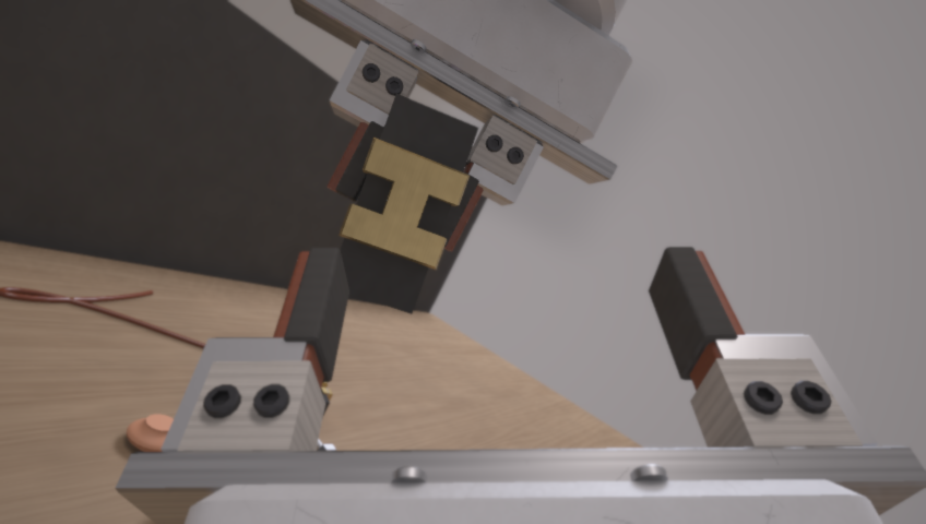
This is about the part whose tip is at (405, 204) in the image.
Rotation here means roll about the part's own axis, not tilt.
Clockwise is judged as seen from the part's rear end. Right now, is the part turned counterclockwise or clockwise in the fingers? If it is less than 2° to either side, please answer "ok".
Clockwise
